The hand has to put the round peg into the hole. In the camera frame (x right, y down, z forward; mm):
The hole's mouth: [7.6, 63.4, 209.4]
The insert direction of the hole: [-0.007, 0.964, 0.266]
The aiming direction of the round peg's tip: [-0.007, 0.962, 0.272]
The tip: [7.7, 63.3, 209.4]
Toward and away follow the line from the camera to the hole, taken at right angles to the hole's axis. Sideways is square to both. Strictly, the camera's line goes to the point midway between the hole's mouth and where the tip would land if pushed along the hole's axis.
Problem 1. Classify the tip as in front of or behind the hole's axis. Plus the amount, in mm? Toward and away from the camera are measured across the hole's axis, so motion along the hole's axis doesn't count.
0 mm
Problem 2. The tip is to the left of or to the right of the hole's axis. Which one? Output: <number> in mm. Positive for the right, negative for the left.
0
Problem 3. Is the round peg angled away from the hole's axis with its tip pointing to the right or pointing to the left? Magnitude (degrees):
0 degrees
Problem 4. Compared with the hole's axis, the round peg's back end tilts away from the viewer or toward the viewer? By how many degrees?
0 degrees
